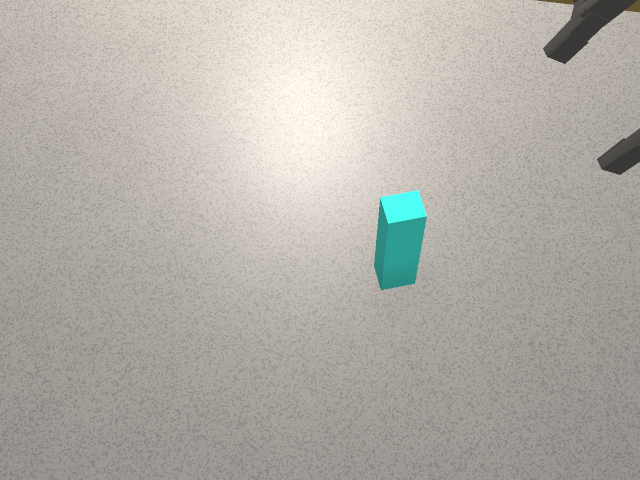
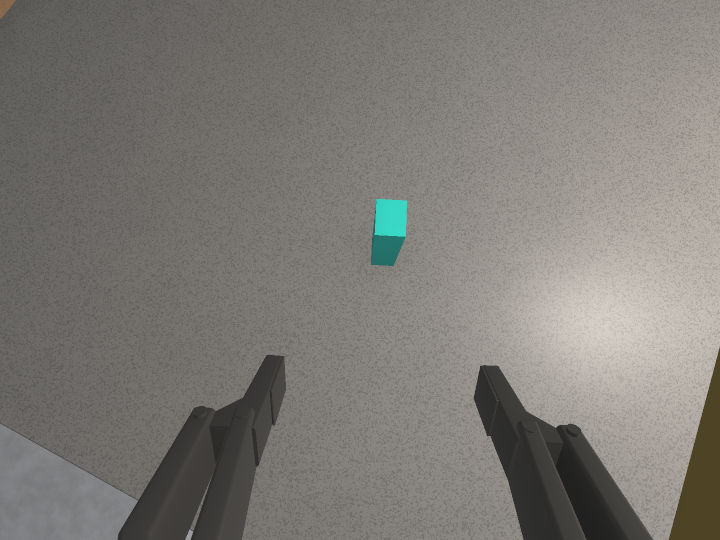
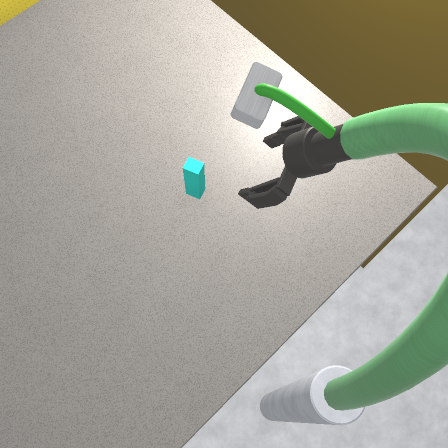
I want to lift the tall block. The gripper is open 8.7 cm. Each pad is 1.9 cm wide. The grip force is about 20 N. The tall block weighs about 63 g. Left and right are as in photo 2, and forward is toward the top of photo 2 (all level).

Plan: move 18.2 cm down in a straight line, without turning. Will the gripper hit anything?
No.
